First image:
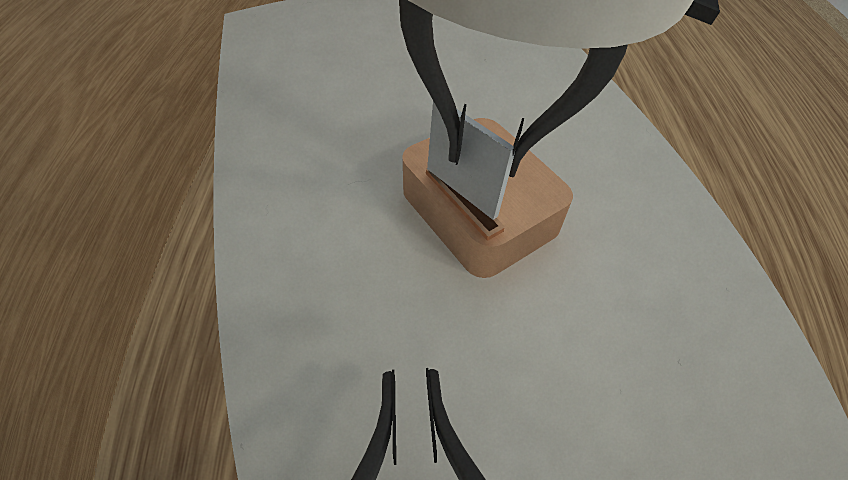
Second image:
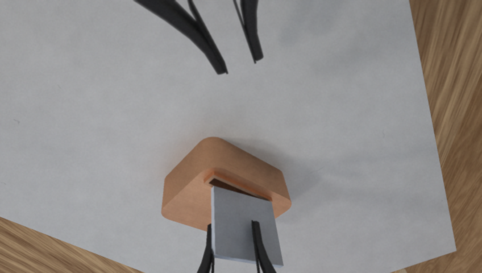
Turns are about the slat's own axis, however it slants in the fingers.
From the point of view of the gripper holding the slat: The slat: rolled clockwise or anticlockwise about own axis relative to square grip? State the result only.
clockwise

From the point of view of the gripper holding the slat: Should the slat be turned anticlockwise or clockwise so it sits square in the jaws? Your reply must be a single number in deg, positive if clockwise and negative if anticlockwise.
-32

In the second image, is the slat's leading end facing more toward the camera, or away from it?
away

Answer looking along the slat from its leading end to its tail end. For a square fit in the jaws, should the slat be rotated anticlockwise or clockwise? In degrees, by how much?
clockwise, 32 deg

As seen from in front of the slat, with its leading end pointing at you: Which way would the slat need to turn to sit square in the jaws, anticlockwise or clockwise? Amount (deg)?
clockwise, 32 deg
